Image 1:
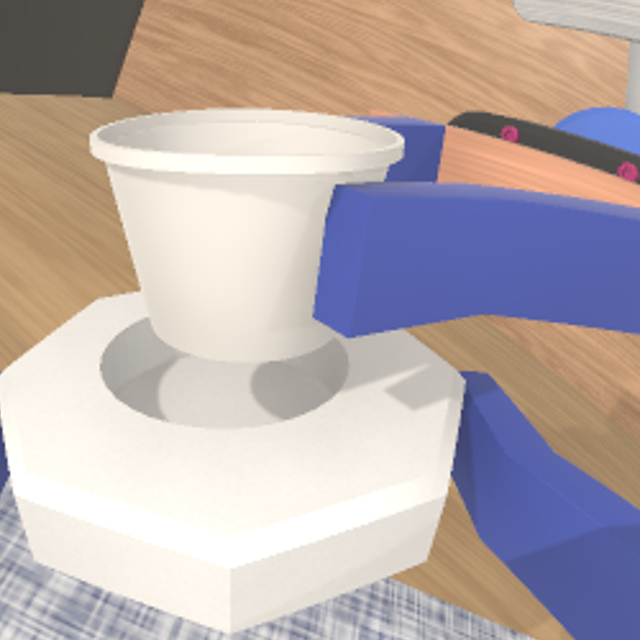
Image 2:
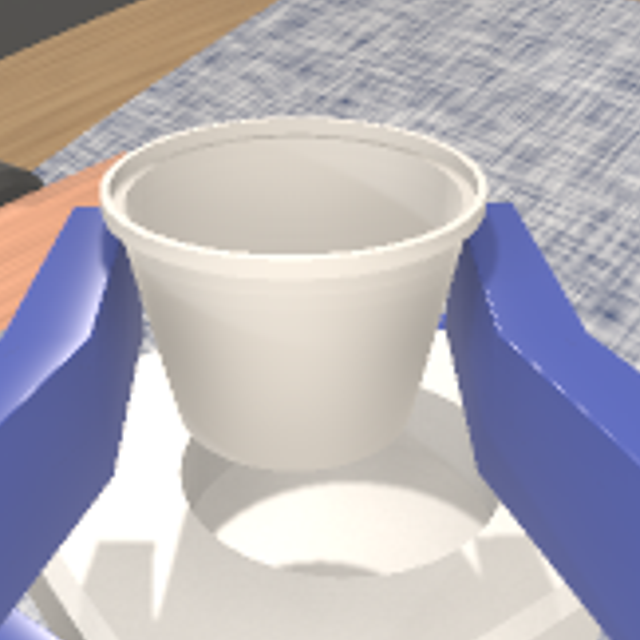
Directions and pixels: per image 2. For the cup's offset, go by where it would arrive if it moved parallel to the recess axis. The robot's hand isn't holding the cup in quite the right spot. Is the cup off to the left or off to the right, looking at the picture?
It's off to the left.

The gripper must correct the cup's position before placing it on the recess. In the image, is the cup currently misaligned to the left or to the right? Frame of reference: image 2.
To the left

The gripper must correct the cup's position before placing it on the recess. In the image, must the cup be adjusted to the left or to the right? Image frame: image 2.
To the right
